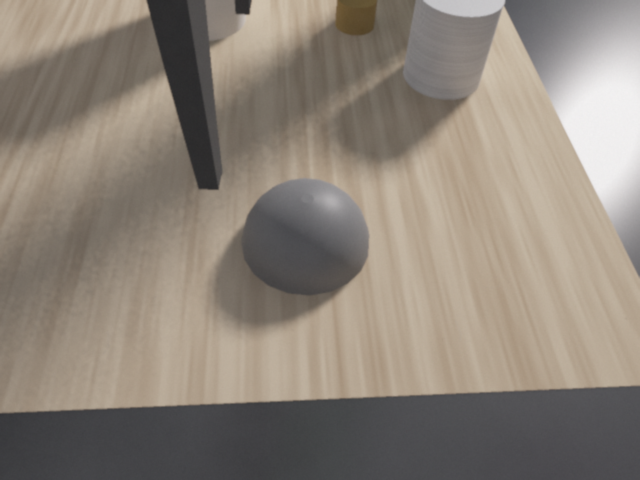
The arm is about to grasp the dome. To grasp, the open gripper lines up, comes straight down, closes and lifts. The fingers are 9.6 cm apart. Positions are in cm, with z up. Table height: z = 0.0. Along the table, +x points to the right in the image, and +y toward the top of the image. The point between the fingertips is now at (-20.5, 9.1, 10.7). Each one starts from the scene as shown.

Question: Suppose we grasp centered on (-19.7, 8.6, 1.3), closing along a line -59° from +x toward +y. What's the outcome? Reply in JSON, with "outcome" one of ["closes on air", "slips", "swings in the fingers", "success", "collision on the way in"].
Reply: {"outcome": "slips"}

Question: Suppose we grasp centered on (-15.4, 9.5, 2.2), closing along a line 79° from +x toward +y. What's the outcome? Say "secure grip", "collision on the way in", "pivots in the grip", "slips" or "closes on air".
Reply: slips

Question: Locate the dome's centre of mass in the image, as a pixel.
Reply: (306, 226)
